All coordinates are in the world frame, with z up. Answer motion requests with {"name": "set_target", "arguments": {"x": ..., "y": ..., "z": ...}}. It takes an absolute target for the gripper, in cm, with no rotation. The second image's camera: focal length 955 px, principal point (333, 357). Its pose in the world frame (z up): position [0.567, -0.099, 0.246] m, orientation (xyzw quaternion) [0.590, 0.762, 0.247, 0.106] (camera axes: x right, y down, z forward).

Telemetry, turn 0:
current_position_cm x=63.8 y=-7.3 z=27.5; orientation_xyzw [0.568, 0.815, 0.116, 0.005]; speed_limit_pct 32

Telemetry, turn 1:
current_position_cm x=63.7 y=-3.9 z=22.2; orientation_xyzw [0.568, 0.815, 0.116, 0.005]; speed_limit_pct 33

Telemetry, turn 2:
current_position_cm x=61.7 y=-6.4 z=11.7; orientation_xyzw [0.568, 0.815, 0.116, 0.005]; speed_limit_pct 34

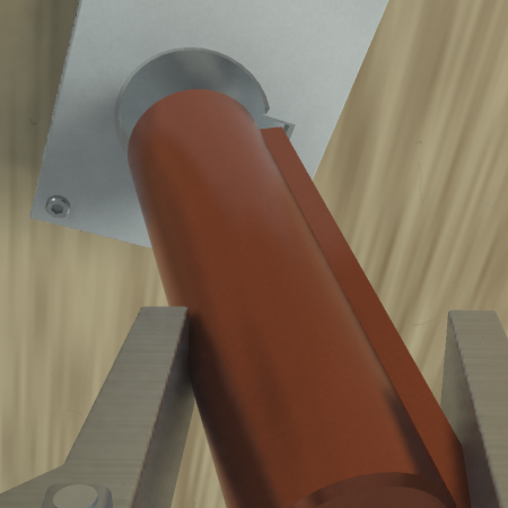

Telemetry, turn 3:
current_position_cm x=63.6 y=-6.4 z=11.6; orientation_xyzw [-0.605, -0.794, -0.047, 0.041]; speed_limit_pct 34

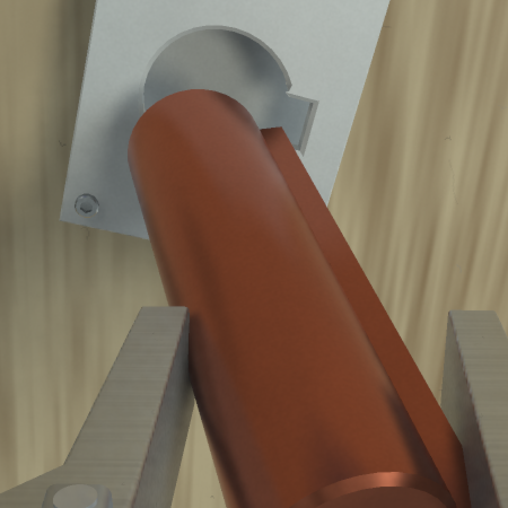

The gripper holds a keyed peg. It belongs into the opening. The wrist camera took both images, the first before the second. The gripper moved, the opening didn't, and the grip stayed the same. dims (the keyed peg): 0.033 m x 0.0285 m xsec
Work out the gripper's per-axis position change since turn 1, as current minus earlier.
x=-0.1 y=-2.5 z=-10.6
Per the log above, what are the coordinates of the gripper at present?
x=63.6 y=-6.4 z=11.6
